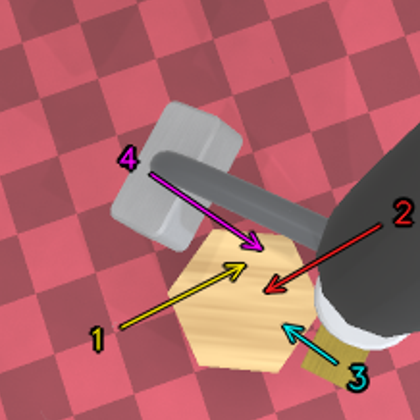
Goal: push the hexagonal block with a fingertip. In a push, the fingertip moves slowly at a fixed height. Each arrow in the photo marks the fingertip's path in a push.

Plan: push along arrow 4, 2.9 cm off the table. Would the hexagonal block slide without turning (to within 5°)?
No
